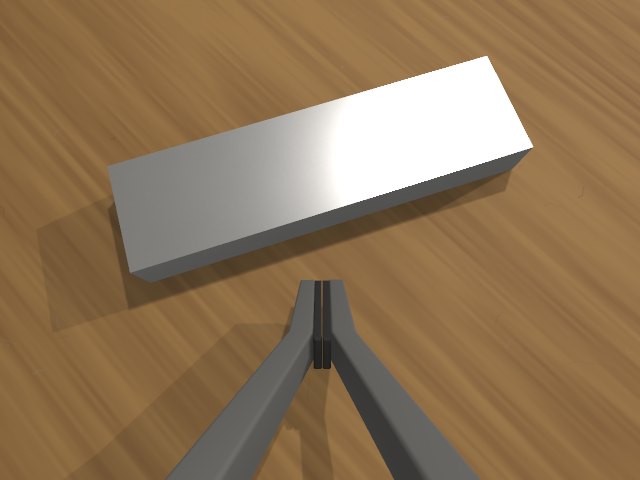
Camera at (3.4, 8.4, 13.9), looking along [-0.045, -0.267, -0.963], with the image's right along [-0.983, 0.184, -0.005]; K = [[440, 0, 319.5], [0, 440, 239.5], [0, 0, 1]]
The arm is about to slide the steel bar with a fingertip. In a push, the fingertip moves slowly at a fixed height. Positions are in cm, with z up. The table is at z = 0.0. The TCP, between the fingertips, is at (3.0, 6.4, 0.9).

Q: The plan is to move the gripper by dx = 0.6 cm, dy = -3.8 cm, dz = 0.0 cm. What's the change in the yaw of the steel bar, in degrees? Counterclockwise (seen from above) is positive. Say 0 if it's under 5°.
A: -17
